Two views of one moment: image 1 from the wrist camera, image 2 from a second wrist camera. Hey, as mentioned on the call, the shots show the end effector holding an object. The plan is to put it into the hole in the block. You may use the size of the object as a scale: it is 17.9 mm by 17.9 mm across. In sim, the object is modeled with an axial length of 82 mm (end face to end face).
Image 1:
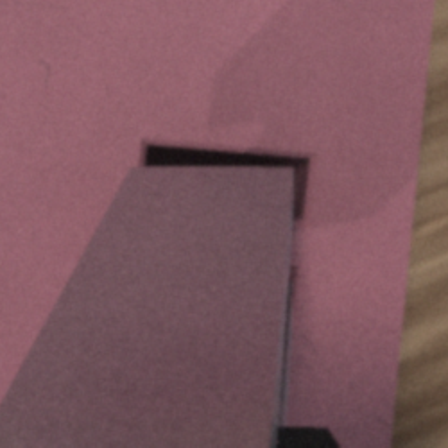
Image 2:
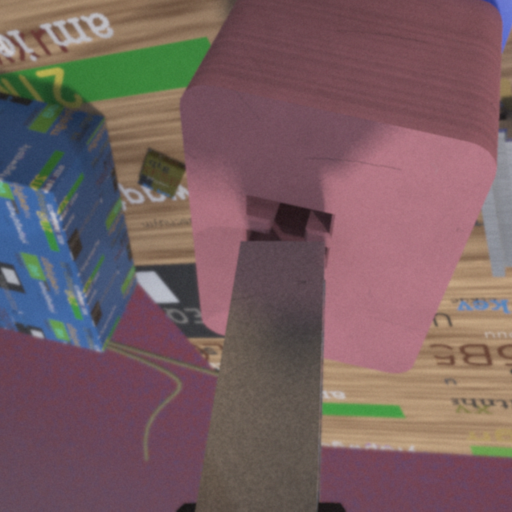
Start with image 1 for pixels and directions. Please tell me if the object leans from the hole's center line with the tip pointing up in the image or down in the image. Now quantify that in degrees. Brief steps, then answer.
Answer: Tip at (212, 246)
30 mm back along its center line: (185, 348)
If it were straight, that would be at (248, 311)
The difference has a component of 36.0 px down in the image
At about 11.69 px/mm, that's 36.0 / 11.69 = 3.1 mm
Its rear end leans asin(3.1 / 30) = 6° that way, so its tip points up in the image
Answer: up, 6°
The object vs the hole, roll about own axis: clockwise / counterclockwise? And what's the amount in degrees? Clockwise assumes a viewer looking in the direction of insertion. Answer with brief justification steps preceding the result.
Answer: Across its tip, its midline runs from (139, 246) to (284, 246)
Matched to the hole, that would run from (139, 238) to (284, 255)
So it's rolled about 7° counterclockwise
Answer: counterclockwise, 7°
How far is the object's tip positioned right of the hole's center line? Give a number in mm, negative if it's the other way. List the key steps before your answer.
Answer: Tip at (212, 246), hole at (219, 237)
Gap along the axis ≈ 8.7 mm
Pushed straight in, it lands at (203, 232)
Its miss has a component of 16.2 px left
Scale that way ≈ 8.58 px/mm
Offset = 16.2 / 8.58 = 1.9 mm
Answer: -1.9
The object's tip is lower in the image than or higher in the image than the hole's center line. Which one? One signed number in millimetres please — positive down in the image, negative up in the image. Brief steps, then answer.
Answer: Tip at (212, 246), hole at (219, 237)
Gap along the axis ≈ 8.7 mm
Pushed straight in, it lands at (203, 232)
Its miss has a component of 6.2 px up in the image
Scale that way ≈ 8.9 px/mm
Offset = 6.2 / 8.9 = 0.7 mm
Answer: -0.7
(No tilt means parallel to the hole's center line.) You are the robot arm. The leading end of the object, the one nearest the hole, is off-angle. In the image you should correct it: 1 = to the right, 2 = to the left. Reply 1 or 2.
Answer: 2
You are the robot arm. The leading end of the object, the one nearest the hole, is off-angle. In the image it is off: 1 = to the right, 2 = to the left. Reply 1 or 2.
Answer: 1
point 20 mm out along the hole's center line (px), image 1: (242, 274)
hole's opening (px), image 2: (286, 233)
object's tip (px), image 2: (285, 266)
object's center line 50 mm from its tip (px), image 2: (264, 492)
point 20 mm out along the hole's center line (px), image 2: (263, 305)
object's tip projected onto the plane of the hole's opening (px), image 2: (294, 236)
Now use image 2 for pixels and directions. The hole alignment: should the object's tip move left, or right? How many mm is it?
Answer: left, 2.0 mm
